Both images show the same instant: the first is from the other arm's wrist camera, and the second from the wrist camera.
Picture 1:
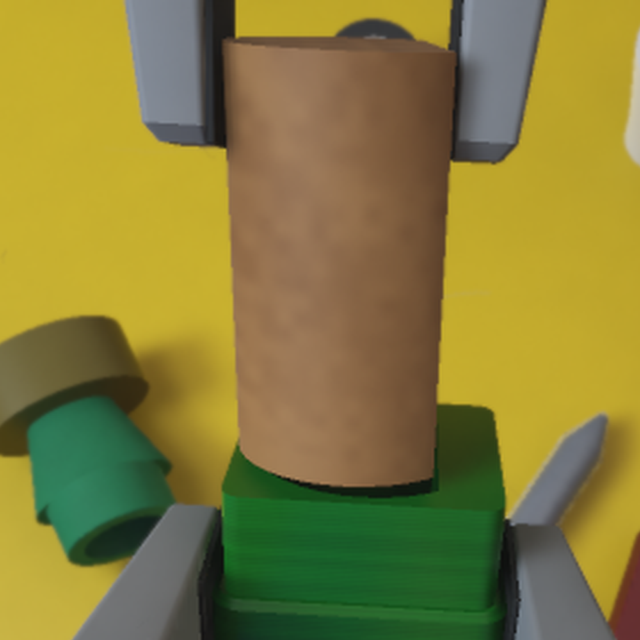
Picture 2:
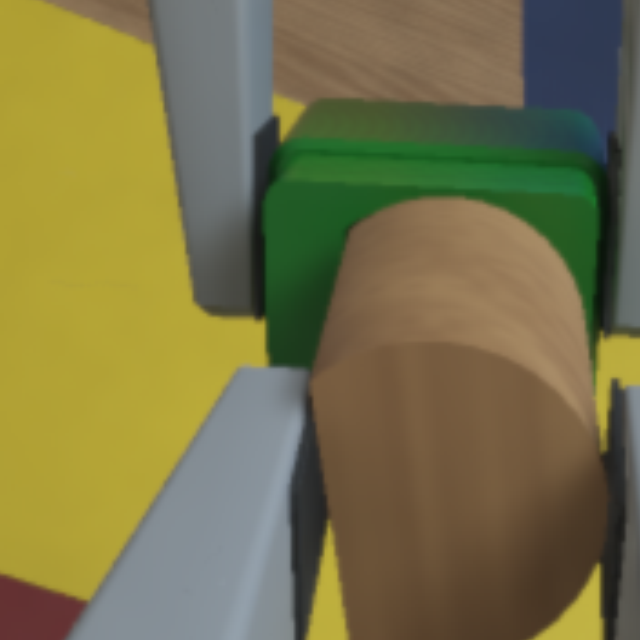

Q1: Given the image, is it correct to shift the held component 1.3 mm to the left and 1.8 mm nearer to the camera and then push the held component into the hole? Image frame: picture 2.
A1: Not yet. That move goes the wrong way. Swing the held component's back end 2° nearer to the camera, pivoting on its tip. Turn it 7° clockwise, as seen from its back end. Move the held component 1.3 mm to the left and 1.8 mm further from the camera. Then slide it straight in.
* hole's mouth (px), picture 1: [369, 446]
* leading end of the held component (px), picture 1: [355, 442]
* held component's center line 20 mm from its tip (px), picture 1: [357, 259]
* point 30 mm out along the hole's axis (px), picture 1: [380, 167]
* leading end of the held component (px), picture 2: [444, 337]
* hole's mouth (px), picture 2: [428, 350]
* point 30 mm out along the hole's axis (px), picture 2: [407, 458]
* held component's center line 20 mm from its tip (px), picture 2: [438, 415]
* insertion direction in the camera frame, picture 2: [0.00, -0.43, 0.90]
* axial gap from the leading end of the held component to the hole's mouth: 1.1 mm
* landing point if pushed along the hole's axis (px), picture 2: [445, 334]
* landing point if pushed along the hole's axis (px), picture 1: [354, 451]
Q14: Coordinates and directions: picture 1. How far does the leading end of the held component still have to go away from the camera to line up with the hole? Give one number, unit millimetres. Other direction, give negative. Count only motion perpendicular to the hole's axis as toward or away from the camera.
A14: 1.6
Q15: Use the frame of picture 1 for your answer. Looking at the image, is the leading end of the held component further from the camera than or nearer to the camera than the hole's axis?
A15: nearer
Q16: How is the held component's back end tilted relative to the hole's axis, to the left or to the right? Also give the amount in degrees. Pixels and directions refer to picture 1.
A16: 1° left
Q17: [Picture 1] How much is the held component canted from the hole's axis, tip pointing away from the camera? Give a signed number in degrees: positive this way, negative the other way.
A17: -3
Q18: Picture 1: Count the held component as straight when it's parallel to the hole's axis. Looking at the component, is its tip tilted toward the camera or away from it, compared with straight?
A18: toward
